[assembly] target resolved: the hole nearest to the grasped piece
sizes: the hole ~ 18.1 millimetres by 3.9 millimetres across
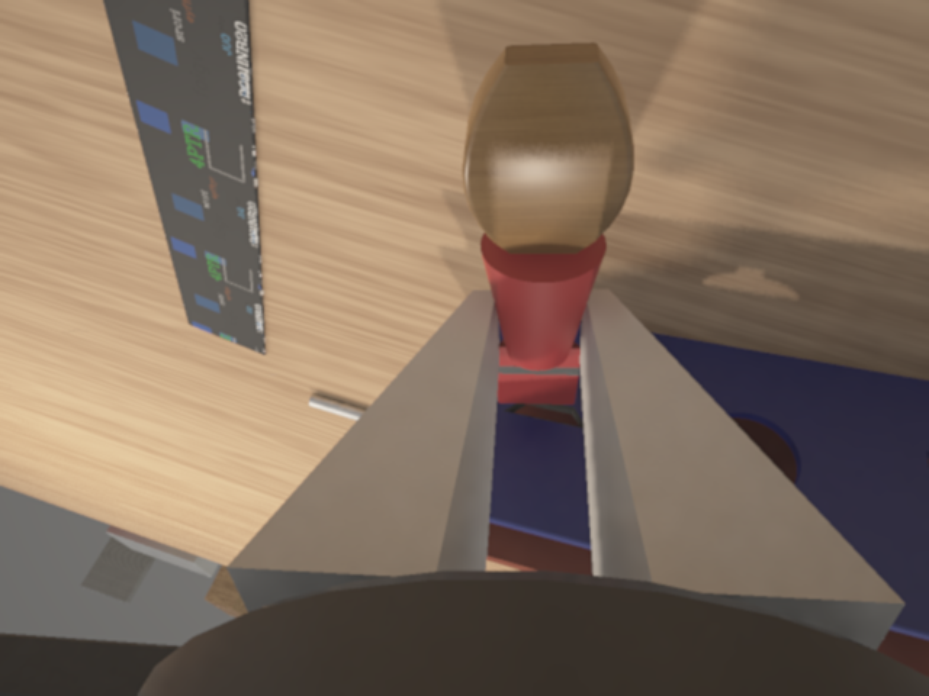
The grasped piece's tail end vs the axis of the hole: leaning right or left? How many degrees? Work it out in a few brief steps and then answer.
Tip at [535, 397]
50 mm back along its center line: [542, 243]
If it were straight, that would be at [536, 242]
The difference has a component of 6.7 px right
At about 6.11 px/mm, that's 6.7 / 6.11 = 1.1 mm
Its tail end leans asin(1.1 / 50) = 1° that way, so its tip points left
So: Right, 1°
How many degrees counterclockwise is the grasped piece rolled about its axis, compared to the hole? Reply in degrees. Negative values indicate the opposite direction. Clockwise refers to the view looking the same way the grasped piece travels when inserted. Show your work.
Across its tip, its midline runs from [502, 396] to [569, 398]
Matched to the hole, that would run from [503, 390] to [568, 404]
So it's rolled about 13° counterclockwise
So: 13
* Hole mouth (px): [547, 411]
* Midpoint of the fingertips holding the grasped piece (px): [539, 323]
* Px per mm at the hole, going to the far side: 3.7
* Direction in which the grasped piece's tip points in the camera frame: [0.08, 0.58, 0.81]
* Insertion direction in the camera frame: [0.10, 0.58, 0.81]
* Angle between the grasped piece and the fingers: 70°
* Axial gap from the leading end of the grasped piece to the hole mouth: 5.0 mm
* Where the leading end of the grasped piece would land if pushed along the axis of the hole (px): [535, 407]
